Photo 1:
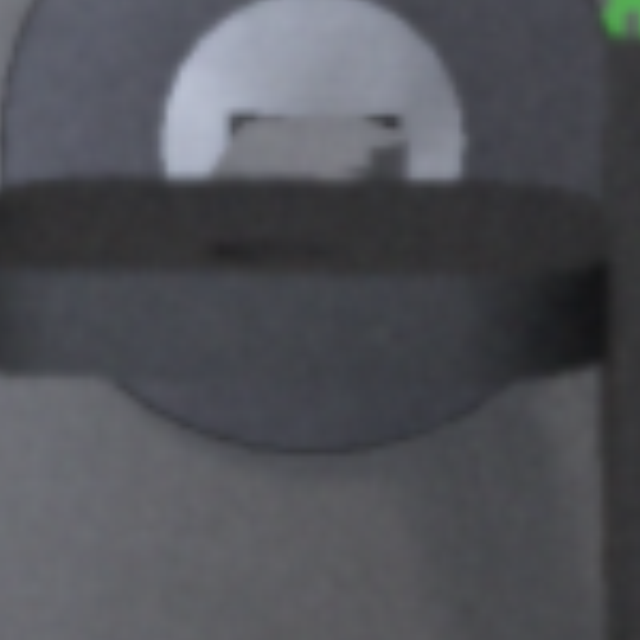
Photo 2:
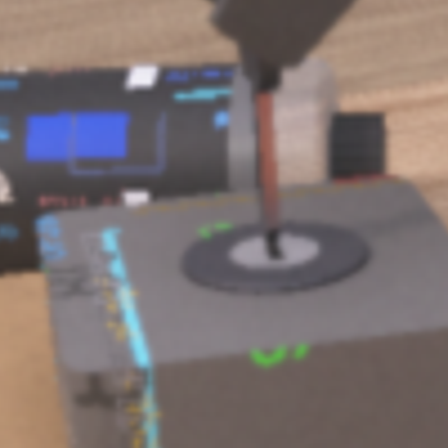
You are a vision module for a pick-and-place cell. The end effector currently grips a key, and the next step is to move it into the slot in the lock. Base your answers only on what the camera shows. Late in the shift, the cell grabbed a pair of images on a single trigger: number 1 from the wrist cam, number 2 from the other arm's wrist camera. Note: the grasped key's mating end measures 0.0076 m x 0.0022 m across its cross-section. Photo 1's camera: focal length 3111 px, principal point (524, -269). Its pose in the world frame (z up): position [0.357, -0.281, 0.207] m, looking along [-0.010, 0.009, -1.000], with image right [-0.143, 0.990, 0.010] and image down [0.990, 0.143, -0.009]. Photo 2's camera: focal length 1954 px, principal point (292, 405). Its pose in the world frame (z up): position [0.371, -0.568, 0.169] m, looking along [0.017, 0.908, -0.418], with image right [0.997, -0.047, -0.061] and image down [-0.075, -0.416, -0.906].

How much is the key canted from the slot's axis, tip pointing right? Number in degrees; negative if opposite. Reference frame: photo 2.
0
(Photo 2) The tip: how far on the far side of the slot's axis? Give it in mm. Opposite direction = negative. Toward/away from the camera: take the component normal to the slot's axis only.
1
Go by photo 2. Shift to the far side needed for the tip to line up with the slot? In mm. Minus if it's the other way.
-1
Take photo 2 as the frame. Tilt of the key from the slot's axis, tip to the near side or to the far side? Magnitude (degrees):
0°
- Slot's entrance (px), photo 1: (313, 140)
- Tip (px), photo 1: (333, 139)
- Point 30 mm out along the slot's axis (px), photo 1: (264, 243)
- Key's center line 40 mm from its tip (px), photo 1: (271, 291)
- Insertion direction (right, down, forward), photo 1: [-0.01, 0.01, 1.00]
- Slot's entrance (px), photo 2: (274, 251)
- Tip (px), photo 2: (270, 239)
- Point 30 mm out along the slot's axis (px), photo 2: (261, 58)
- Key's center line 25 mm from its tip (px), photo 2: (259, 80)
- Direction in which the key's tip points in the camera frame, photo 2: [0.06, 0.91, 0.42]
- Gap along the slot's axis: 2 mm
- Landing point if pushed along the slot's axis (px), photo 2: (271, 249)
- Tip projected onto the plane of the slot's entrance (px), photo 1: (335, 135)
